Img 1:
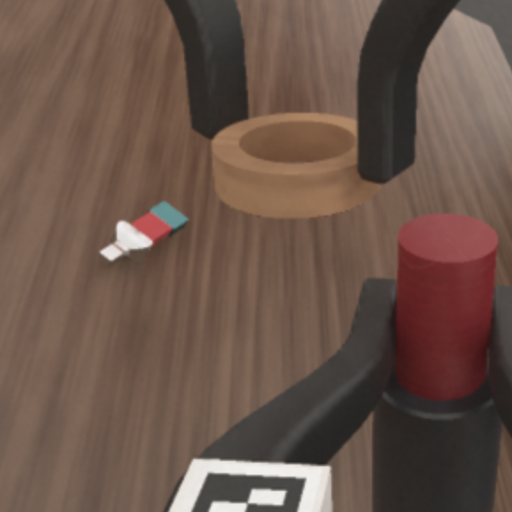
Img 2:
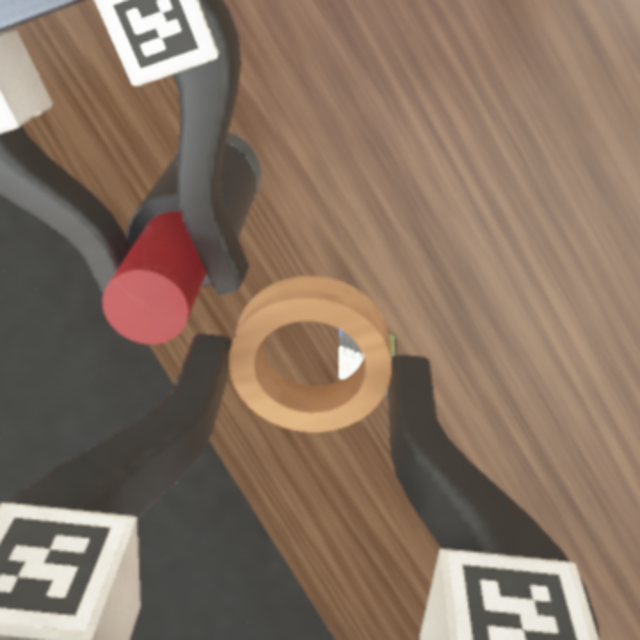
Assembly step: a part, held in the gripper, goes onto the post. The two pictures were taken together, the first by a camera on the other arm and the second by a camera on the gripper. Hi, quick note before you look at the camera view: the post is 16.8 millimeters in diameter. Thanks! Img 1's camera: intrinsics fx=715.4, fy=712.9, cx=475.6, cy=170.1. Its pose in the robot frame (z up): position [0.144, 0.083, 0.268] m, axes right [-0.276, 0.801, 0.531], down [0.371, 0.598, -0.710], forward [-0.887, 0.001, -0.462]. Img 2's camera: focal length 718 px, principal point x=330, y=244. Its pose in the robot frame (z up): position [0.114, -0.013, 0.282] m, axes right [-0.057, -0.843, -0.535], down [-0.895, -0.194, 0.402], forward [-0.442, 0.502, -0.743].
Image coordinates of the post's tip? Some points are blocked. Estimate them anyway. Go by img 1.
x=448, y=236
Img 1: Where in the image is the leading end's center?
x=300, y=182
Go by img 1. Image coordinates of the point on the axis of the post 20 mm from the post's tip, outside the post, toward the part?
x=454, y=124
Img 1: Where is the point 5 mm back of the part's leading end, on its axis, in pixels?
x=299, y=157
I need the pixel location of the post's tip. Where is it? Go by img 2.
x=145, y=308
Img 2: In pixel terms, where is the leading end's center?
x=312, y=342
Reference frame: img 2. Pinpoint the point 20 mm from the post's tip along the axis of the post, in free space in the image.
x=112, y=369
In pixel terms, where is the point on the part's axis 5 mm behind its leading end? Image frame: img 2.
x=311, y=357
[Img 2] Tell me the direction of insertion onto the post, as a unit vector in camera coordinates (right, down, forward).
[0.05, -0.44, 0.89]
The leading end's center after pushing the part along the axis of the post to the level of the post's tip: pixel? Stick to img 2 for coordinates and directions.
x=313, y=342
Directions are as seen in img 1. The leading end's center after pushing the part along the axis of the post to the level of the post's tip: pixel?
x=300, y=183
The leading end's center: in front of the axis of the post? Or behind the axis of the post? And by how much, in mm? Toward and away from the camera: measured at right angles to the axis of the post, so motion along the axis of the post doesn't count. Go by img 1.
Behind, 21.0 mm
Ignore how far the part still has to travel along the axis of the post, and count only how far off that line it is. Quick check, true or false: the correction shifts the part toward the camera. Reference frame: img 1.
True
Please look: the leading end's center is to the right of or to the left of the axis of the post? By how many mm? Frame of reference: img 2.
Right, 33.3 mm
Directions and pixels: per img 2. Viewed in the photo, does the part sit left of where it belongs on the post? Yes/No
No
